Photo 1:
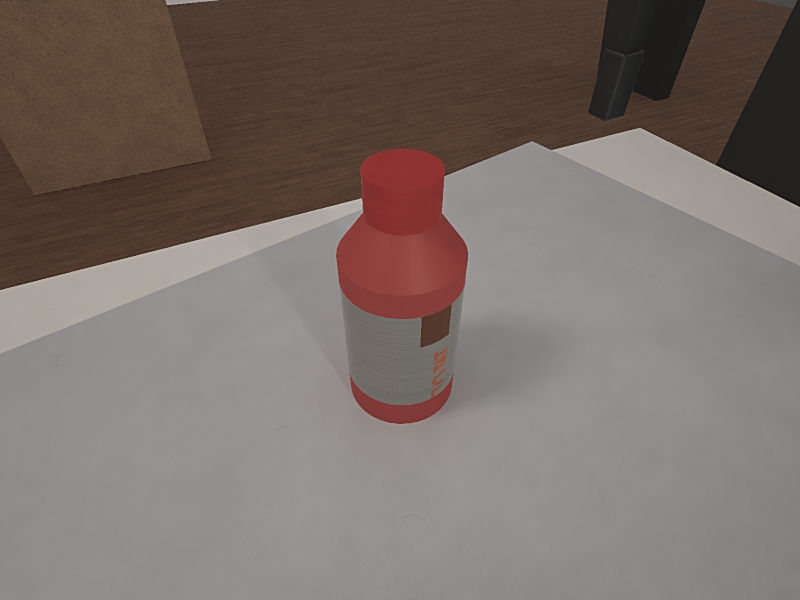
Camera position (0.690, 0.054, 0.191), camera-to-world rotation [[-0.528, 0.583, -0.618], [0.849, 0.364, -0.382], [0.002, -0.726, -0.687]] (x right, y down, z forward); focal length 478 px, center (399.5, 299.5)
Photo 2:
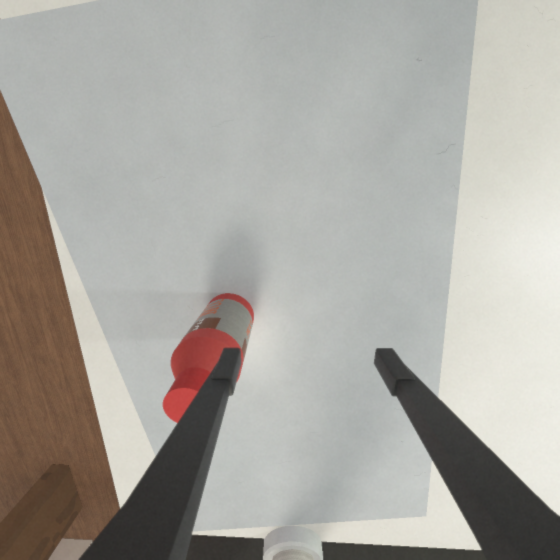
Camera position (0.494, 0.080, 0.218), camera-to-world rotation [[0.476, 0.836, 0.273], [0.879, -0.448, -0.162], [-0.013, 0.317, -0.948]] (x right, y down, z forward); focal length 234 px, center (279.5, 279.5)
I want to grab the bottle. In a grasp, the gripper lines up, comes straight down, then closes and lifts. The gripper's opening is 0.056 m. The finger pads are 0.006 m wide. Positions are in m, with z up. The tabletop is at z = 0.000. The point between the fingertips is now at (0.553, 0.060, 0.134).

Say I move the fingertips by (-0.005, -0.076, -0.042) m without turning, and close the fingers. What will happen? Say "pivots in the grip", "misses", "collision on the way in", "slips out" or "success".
slips out

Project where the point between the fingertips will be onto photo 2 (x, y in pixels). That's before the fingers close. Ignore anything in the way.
(190, 355)
